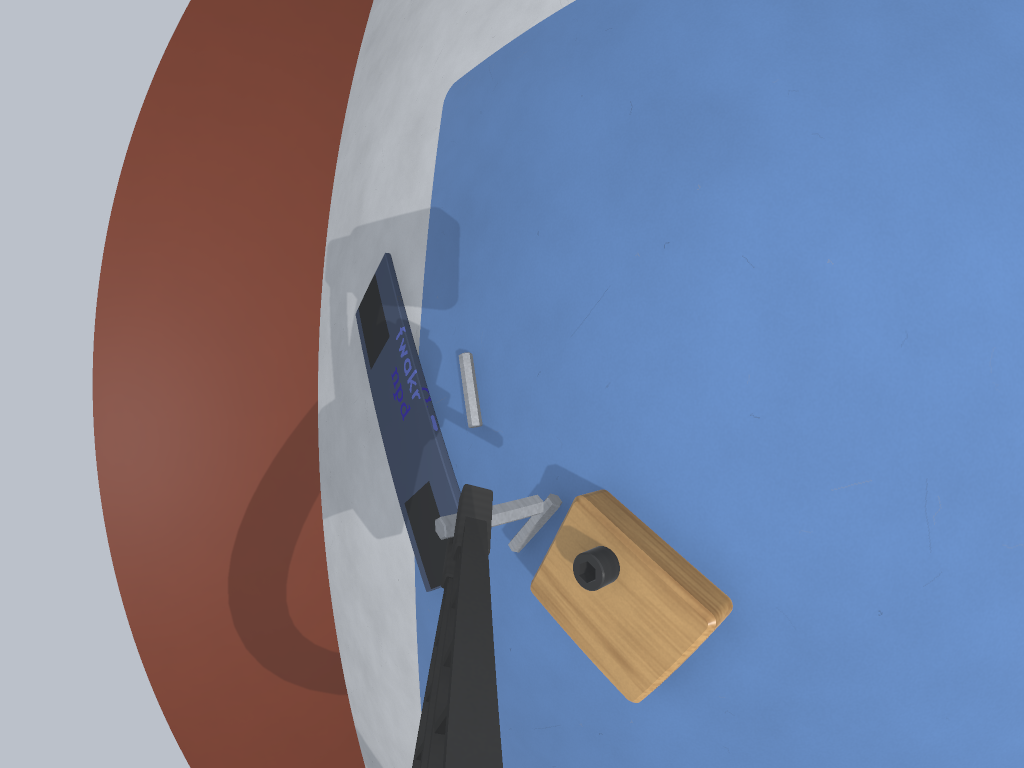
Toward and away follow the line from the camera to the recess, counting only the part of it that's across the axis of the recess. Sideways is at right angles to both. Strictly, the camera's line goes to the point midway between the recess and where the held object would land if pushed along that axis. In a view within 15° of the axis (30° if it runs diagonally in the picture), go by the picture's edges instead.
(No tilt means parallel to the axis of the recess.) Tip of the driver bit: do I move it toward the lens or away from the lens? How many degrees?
Away from the lens, 2°

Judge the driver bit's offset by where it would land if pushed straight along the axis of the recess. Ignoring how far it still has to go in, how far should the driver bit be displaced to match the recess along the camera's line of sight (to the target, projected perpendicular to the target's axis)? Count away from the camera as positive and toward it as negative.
-5.6 mm

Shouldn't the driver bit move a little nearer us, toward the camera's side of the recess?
Yes

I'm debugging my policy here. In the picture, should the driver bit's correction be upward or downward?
Downward
